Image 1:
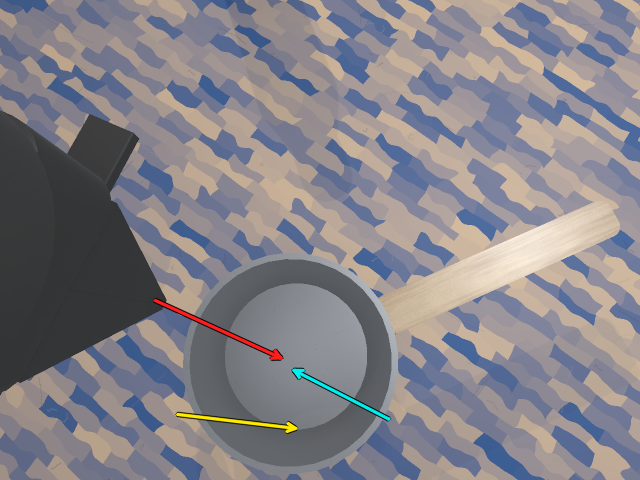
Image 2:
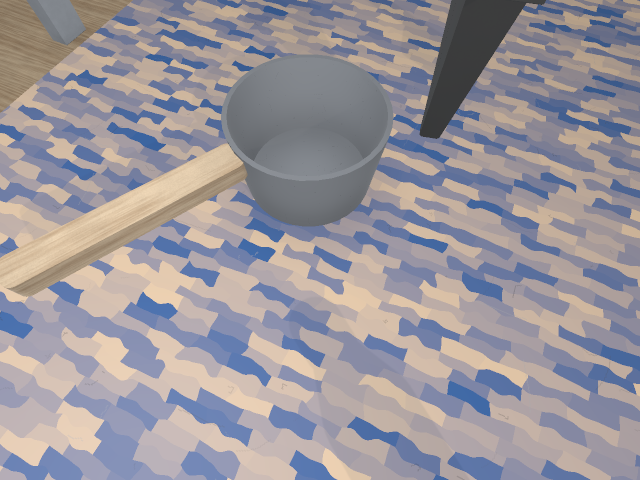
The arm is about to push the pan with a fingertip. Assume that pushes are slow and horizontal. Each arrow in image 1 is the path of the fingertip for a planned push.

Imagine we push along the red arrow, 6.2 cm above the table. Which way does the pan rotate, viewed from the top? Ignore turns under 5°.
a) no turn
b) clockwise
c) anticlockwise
c
